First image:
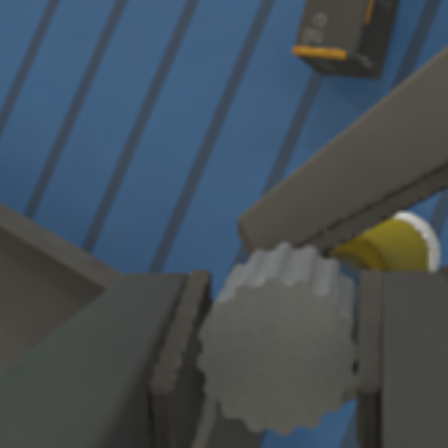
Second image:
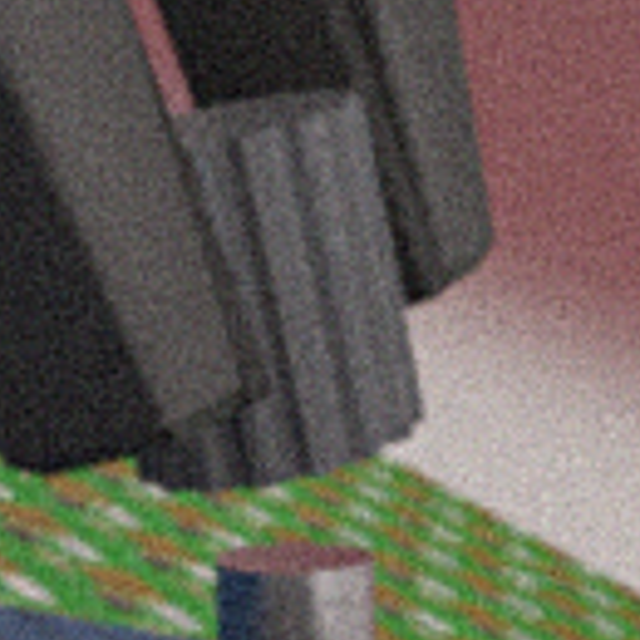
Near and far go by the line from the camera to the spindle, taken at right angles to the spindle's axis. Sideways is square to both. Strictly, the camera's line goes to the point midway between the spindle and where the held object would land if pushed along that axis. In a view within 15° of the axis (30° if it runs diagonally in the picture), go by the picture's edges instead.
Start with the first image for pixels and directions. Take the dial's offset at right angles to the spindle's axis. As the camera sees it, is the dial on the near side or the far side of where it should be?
the near side
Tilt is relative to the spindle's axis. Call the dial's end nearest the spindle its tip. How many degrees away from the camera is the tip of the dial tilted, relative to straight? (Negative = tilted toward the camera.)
8°
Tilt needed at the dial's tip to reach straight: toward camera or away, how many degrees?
Toward, 8°
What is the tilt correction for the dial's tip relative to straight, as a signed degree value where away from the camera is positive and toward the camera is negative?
-8°
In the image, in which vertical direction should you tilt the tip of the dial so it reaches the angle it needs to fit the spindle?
Down
